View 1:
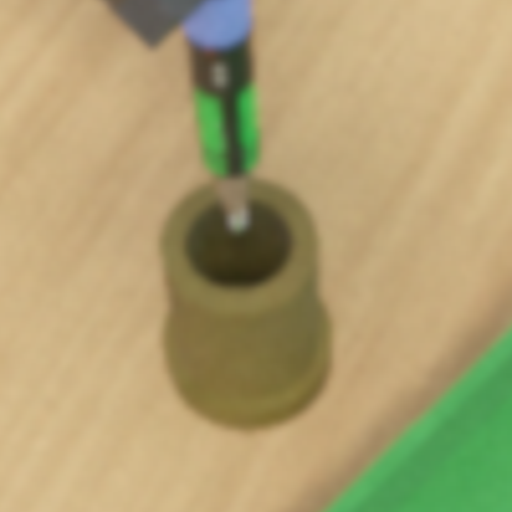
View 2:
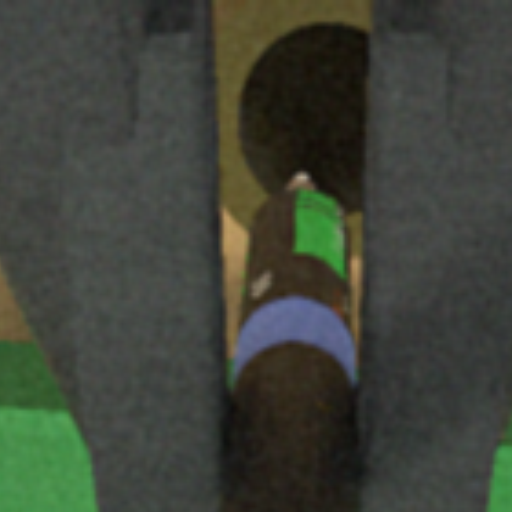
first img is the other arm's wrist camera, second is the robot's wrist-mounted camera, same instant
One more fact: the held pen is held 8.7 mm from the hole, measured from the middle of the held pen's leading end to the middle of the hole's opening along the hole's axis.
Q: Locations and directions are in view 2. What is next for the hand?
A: It's lined up and straight, so push it straight in.
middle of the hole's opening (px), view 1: (238, 242)
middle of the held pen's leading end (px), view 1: (238, 228)
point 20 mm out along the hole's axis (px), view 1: (231, 161)
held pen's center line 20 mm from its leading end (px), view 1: (229, 142)
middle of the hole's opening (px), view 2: (327, 122)
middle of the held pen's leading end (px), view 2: (301, 179)
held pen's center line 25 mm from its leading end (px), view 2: (297, 271)
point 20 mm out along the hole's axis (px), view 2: (329, 186)
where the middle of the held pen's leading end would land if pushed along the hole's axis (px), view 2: (301, 152)
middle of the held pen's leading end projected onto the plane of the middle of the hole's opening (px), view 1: (241, 262)
